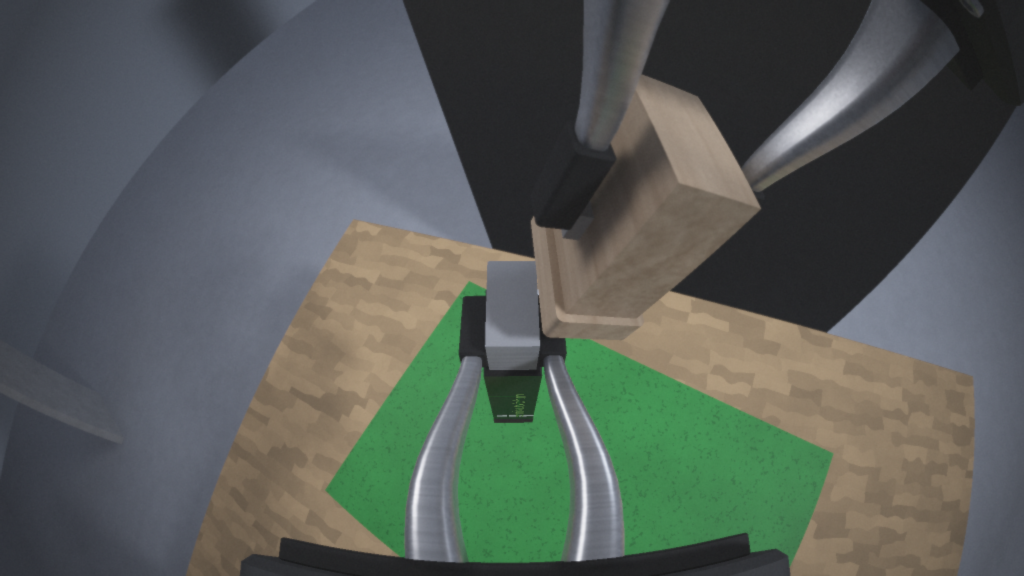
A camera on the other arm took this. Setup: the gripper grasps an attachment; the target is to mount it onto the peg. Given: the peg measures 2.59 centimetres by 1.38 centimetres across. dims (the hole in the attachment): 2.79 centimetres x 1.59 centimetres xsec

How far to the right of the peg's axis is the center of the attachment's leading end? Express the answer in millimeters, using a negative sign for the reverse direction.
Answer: +15.9
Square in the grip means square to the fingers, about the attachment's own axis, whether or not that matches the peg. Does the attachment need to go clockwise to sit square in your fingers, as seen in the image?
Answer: No
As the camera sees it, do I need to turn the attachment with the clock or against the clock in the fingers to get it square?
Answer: against
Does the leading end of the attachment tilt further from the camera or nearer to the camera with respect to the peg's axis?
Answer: nearer
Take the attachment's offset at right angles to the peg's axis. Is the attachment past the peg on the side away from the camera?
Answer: Yes
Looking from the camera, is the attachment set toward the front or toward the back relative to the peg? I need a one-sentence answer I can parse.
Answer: It is set toward the back.
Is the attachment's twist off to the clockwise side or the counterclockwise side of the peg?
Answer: counterclockwise
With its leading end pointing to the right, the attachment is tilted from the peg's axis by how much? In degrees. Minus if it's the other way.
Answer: -16.4
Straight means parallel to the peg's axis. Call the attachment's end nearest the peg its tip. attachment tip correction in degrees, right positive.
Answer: 16.4
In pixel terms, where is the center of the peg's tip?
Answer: (512, 301)
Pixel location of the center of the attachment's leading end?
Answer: (577, 276)
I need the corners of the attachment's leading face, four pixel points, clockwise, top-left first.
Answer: (530, 218), (602, 229), (626, 340), (542, 337)
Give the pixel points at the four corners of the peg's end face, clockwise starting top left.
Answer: (487, 261), (536, 260), (540, 346), (485, 346)
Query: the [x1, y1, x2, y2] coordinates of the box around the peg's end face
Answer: [485, 260, 540, 346]
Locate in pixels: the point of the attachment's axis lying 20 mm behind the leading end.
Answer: (614, 230)
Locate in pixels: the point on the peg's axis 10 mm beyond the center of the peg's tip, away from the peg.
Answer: (511, 281)
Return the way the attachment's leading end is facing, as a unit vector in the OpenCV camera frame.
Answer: [-0.28, 0.48, 0.83]
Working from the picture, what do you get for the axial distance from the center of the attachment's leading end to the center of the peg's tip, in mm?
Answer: 8.1
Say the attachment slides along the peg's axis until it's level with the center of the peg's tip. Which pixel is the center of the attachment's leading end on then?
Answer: (573, 292)
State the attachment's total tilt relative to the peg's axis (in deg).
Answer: 16.6
